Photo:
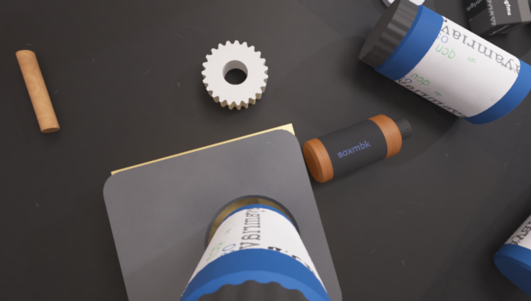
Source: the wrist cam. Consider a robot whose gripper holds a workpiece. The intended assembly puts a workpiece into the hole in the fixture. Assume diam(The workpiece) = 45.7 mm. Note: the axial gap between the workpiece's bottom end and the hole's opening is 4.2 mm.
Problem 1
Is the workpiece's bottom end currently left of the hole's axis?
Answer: No

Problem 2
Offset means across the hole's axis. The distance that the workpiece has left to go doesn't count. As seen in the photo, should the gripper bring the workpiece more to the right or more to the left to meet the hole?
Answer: It should bring it more to the left.

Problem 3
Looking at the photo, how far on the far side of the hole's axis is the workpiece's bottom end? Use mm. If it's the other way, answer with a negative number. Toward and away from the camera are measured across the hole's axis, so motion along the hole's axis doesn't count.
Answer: 0.3

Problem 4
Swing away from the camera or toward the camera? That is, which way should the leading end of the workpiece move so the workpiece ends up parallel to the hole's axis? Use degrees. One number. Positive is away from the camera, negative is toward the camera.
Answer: 3

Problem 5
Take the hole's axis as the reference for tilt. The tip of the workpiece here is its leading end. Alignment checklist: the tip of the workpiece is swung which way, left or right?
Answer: right

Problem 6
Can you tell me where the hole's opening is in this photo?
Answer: [253, 243]

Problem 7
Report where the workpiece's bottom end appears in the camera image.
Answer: [256, 246]

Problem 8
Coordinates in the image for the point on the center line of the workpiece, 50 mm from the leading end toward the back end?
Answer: [255, 298]

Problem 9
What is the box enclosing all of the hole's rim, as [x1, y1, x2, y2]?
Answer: [208, 198, 297, 289]

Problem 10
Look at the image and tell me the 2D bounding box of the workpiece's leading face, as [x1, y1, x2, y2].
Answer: [217, 207, 295, 285]

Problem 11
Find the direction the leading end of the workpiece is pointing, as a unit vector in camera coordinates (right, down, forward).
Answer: [-0.02, 0.02, 1.00]

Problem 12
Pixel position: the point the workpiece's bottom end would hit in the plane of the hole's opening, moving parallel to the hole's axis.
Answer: [256, 244]

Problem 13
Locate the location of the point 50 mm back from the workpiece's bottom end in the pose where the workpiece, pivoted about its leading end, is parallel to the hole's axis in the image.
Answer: [262, 290]
